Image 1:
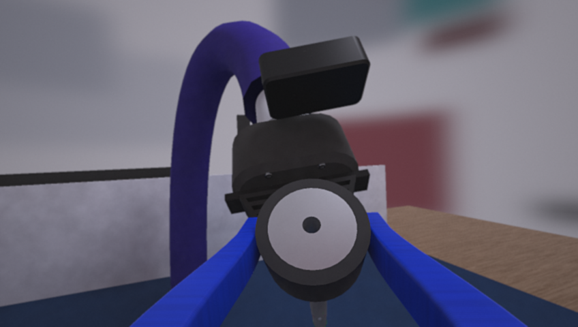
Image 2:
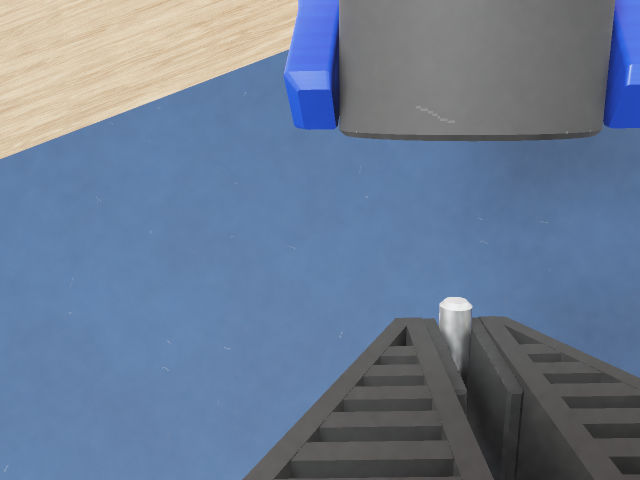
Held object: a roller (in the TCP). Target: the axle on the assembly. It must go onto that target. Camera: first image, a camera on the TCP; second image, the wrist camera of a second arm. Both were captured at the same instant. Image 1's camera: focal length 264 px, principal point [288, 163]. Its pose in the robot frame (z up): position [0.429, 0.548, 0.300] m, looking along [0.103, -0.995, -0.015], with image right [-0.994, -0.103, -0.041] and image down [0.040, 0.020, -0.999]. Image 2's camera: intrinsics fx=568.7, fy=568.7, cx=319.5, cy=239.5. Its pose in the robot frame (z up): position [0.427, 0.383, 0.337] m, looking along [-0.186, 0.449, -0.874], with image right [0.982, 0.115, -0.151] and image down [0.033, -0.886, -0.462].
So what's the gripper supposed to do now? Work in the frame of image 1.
It's lined up and straight, so slide it straight on.
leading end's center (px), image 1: [313, 249]
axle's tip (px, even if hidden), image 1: [315, 271]
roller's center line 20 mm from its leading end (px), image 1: [311, 226]
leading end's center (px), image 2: [463, 133]
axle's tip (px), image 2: [456, 300]
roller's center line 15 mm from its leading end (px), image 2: [468, 33]
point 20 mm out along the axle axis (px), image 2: [461, 182]
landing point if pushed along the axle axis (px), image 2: [456, 300]
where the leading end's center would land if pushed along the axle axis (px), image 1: [315, 271]

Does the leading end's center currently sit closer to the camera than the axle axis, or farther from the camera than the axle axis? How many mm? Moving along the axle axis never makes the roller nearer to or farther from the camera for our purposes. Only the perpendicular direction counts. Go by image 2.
0.0 mm
